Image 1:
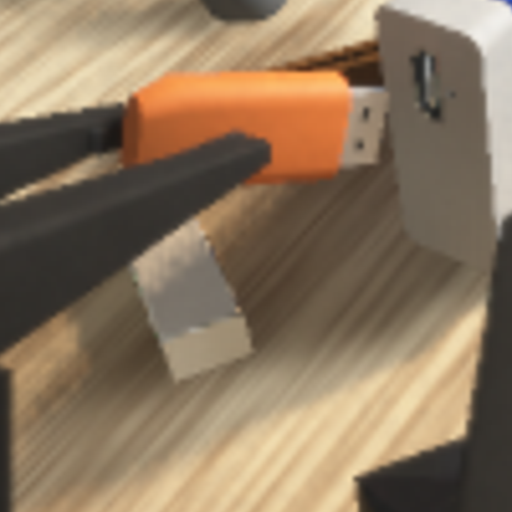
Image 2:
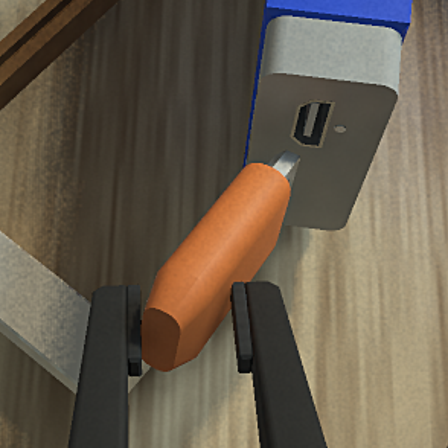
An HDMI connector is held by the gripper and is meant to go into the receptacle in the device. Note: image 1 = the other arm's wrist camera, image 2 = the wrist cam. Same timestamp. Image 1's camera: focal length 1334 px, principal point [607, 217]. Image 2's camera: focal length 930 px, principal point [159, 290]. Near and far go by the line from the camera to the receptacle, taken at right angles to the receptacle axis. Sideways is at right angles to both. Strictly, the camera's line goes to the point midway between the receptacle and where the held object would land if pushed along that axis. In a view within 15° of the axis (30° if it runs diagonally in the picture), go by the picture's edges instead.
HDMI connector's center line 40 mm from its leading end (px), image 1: [162, 134]
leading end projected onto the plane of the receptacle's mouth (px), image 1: [411, 93]

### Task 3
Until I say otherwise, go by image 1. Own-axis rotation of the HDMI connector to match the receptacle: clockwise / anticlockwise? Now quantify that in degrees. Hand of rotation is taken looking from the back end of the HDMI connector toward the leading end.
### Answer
0.0 degrees
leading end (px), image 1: [376, 123]
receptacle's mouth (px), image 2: [310, 123]
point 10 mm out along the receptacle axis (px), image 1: [393, 113]

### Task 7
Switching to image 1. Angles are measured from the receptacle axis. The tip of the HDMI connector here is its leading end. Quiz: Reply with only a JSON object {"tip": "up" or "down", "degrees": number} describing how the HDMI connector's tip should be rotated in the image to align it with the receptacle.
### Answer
{"tip": "up", "degrees": 31.4}

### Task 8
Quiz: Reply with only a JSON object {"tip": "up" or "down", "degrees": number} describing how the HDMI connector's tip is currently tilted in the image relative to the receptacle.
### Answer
{"tip": "down", "degrees": 31.4}
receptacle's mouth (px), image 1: [426, 84]
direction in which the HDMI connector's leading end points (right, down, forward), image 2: [0.49, -0.60, 0.63]
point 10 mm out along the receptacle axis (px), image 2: [305, 172]

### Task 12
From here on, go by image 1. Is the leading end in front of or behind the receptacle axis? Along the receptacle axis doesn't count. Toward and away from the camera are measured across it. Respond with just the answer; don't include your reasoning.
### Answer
behind
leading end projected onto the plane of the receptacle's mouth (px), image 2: [286, 131]
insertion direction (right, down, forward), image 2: [0.15, -0.92, 0.35]
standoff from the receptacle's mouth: 10 mm
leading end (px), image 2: [280, 180]
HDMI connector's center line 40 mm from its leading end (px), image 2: [174, 319]
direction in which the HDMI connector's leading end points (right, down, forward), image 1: [0.74, -0.09, 0.67]

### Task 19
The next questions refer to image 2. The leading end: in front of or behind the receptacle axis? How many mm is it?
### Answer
behind, 3 mm
